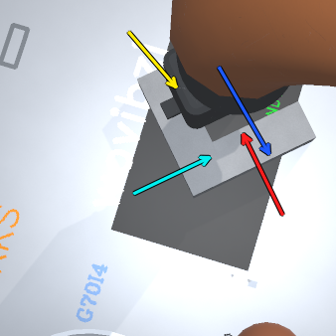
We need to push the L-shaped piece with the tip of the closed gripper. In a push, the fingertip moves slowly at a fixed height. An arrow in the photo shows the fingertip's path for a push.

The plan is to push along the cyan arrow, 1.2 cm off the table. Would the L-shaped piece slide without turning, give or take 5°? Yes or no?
No
